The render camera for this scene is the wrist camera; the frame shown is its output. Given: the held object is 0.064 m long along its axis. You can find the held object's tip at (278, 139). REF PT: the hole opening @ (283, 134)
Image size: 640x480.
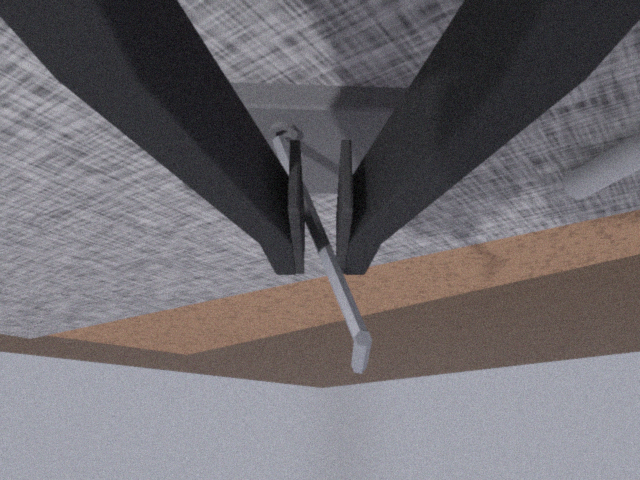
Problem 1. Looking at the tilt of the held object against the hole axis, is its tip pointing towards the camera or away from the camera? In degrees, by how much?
9° away

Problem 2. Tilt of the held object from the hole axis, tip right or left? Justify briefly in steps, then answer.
Tip at (278, 139)
50 mm back along its center line: (343, 294)
If it were straight, that would be at (273, 314)
The difference has a component of 68.3 px right
At about 4.09 px/mm, that's 68.3 / 4.09 = 16.7 mm
Its tail end leans asin(16.7 / 50) = 20° that way, so its tip points left
So: left

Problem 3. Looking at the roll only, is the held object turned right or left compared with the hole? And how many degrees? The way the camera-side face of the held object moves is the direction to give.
Unclear from this view: probably between 21° left and 9° right. I'd look again from closer, or from another side.

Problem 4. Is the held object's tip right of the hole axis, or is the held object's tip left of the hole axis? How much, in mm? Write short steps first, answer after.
Tip at (278, 139), hole at (283, 134)
Gap along the axis ≈ 1.6 mm
Pushed straight in, it lands at (278, 134)
Its miss has a component of 4.5 px left
Scale that way ≈ 3.57 px/mm
Offset = 4.5 / 3.57 = 1.3 mm
So: 1.3 mm left

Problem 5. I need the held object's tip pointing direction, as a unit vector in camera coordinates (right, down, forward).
[-0.34, -0.83, 0.44]

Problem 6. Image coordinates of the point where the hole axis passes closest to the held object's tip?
(283, 139)
